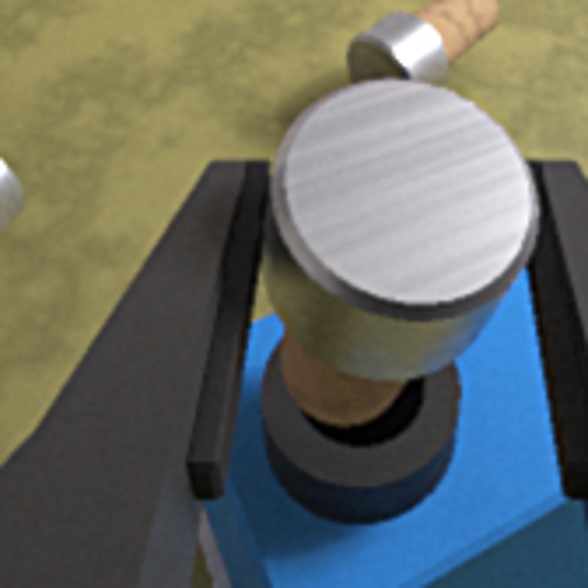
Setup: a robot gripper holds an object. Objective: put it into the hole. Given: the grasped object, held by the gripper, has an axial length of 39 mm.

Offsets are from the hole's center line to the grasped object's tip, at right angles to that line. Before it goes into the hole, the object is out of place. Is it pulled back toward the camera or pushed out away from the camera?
Pulled back
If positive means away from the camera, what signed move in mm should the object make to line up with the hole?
+4.5 mm
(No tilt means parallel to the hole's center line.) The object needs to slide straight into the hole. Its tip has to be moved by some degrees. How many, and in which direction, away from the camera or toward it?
14 degrees, toward the camera.
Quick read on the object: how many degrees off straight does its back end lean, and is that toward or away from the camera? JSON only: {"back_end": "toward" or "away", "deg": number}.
{"back_end": "toward", "deg": 14}
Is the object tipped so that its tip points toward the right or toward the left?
Its tip points toward the left.
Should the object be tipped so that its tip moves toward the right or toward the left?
Its tip should move toward the right.
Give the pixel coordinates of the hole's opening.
(361, 384)
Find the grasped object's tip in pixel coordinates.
(343, 358)
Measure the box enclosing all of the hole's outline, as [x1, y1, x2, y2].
[296, 328, 425, 447]
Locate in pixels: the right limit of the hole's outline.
(425, 384)
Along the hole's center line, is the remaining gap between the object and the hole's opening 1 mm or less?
No
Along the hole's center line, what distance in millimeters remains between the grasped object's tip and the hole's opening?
12.2 mm
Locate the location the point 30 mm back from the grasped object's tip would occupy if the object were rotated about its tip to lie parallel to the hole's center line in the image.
(343, 168)
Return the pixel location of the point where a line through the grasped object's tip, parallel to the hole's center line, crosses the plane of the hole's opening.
(343, 419)
